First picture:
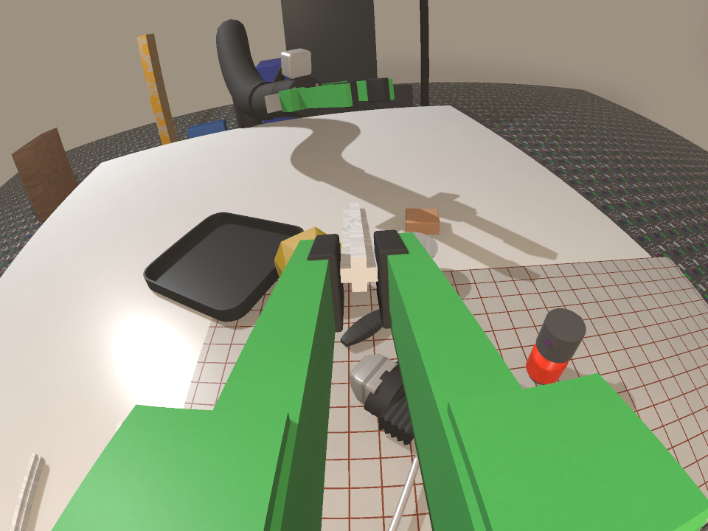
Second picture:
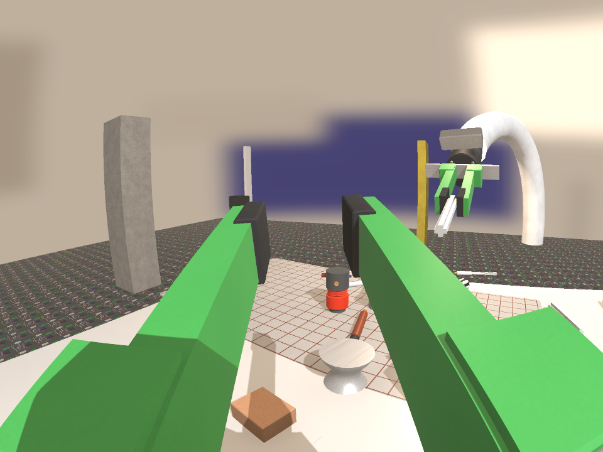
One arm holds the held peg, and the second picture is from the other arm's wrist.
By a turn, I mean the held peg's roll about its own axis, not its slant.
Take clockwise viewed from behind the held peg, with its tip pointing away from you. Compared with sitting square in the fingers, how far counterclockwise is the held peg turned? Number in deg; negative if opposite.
-2
